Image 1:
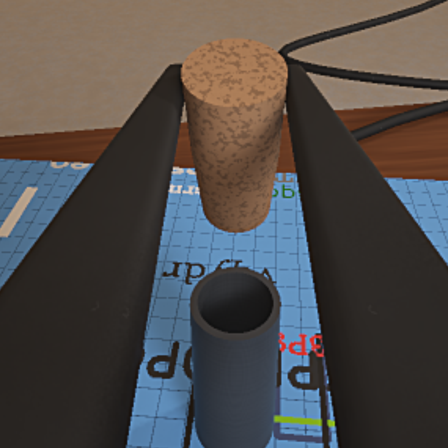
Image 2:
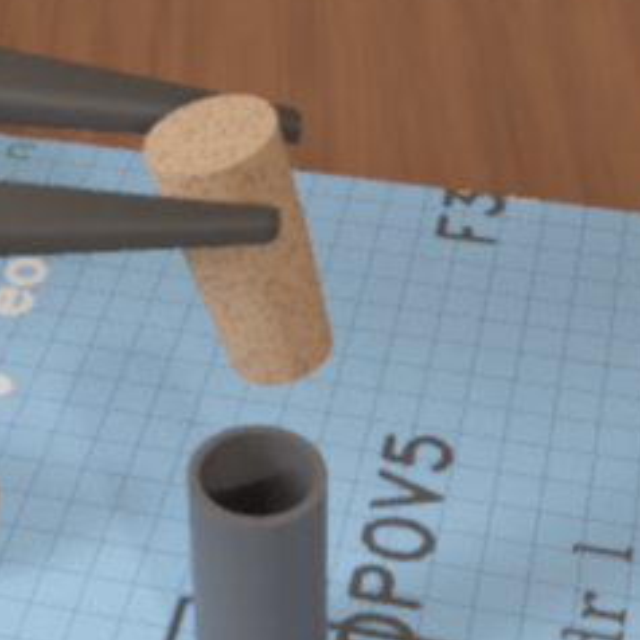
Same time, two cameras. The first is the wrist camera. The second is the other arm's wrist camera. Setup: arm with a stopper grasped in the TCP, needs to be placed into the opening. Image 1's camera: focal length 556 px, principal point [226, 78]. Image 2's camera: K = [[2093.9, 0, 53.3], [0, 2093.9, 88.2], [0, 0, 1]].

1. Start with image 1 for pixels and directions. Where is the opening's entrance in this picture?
[235, 301]
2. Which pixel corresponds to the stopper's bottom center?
[236, 203]
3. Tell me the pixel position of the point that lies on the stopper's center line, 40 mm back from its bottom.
[234, 75]
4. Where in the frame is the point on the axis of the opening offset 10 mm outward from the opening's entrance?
[235, 271]
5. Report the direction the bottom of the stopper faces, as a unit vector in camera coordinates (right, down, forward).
[0.02, 0.76, 0.65]
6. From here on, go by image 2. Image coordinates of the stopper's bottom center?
[282, 350]
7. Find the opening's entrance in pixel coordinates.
[257, 473]
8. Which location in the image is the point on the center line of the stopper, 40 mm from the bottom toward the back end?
[212, 141]
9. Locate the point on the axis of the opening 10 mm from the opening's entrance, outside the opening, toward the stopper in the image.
[256, 429]
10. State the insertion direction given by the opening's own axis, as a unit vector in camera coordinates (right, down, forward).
[0.07, 0.82, 0.57]
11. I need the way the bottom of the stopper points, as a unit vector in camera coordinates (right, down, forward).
[0.31, 0.82, 0.48]
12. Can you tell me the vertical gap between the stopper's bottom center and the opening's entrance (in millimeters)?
27.3 mm
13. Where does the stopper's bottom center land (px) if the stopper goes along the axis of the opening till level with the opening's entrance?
[283, 477]
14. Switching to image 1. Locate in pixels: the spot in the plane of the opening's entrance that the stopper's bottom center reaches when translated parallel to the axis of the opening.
[235, 287]
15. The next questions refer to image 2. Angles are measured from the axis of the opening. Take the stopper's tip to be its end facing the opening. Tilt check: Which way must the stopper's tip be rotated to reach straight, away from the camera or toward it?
The tip must be rotated 3° away from the camera.
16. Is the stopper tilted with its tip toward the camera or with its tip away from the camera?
It's tilted 3° with its tip toward the camera.
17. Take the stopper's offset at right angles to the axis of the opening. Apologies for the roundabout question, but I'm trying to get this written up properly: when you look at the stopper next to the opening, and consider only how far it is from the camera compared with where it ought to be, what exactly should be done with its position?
Move it farther from the camera
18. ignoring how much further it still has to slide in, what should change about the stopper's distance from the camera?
make it farther
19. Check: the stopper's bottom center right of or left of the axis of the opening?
Right
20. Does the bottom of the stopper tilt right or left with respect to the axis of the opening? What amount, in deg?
Right, 14°
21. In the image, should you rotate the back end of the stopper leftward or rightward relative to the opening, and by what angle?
Rightward, 14°
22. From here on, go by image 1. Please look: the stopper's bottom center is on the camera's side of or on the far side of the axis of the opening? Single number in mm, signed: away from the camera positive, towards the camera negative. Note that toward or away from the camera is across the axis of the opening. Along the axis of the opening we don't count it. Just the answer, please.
4.4
